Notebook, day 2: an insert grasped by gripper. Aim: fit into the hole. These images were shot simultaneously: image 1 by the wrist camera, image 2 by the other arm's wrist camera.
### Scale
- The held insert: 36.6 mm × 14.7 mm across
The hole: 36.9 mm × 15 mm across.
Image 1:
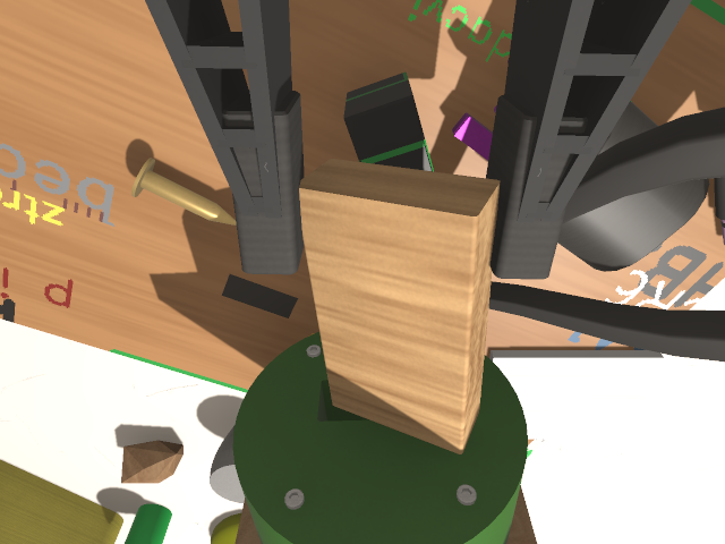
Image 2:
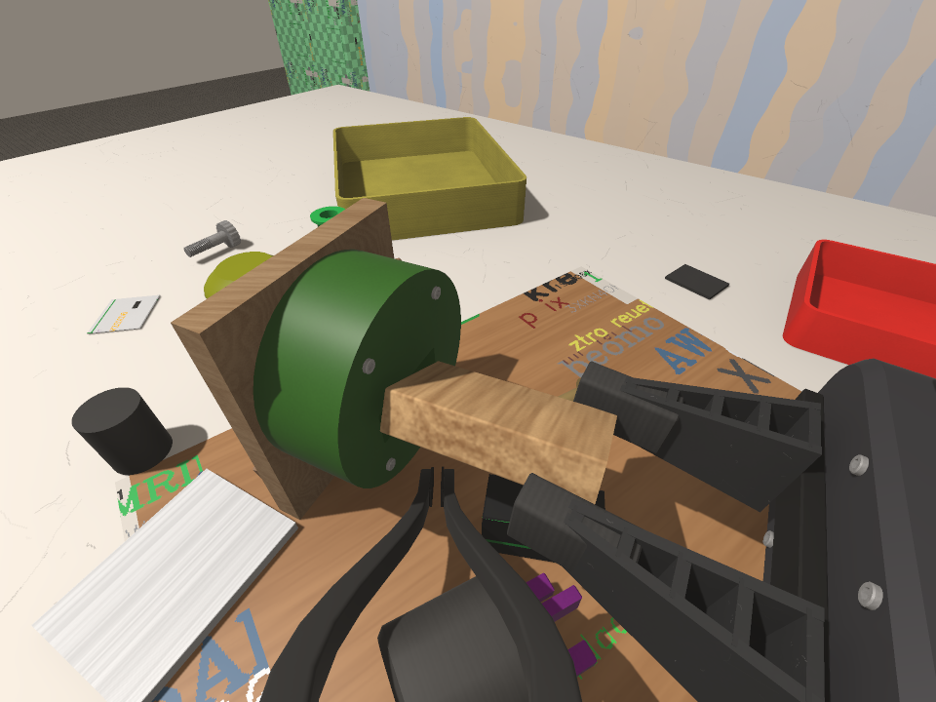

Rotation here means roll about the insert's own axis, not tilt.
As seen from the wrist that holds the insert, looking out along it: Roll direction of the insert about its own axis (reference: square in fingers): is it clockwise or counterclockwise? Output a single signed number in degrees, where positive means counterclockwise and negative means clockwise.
-27
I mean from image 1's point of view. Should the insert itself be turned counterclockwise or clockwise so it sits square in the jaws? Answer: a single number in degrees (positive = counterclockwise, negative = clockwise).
27
